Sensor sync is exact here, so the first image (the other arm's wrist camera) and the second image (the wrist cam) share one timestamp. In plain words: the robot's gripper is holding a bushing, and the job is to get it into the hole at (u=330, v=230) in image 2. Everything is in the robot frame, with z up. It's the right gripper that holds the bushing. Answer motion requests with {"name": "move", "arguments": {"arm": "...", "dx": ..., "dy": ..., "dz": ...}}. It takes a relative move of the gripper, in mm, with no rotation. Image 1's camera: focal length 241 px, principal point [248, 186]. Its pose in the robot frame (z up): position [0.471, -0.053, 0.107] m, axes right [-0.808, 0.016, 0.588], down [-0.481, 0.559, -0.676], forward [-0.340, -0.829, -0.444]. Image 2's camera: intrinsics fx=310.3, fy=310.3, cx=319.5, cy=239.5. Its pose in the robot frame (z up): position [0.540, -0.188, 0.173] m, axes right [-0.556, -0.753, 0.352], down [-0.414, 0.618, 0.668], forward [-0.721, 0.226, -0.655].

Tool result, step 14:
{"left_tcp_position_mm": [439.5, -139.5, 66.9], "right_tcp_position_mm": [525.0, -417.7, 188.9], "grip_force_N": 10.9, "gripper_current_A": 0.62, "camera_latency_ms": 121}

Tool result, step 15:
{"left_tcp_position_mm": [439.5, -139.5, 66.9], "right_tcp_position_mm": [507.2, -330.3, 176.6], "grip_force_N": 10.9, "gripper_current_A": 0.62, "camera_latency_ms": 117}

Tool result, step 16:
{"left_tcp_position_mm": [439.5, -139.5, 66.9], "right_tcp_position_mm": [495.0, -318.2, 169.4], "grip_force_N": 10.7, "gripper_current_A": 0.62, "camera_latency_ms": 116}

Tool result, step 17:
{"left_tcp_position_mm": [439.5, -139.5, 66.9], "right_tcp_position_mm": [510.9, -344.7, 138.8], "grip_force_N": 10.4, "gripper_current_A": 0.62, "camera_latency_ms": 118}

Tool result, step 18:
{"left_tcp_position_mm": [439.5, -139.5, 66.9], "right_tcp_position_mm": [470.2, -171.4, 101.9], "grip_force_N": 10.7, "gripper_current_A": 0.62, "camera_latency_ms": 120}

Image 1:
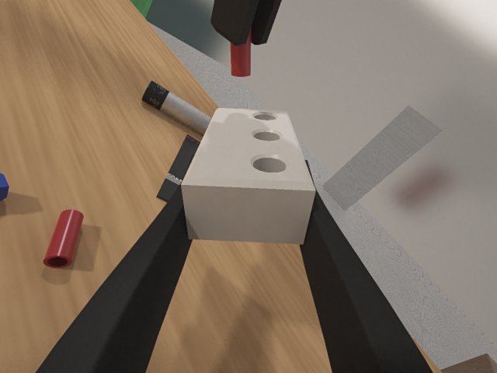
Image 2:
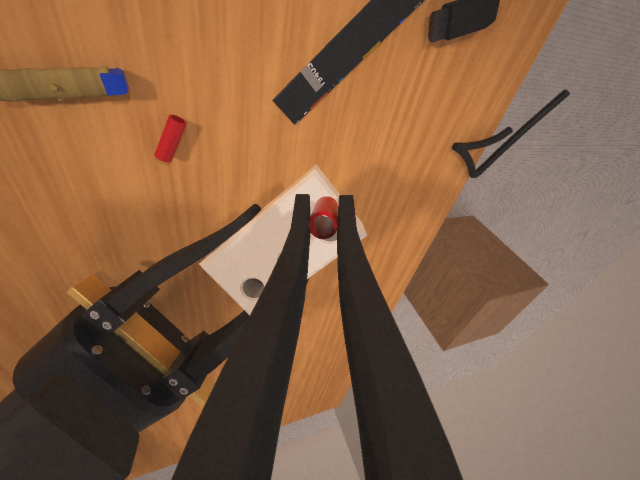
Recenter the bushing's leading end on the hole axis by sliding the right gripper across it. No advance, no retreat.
{"name": "move", "arguments": {"arm": "right", "dx": -9.6, "dy": 7.6, "dz": 6.5}}
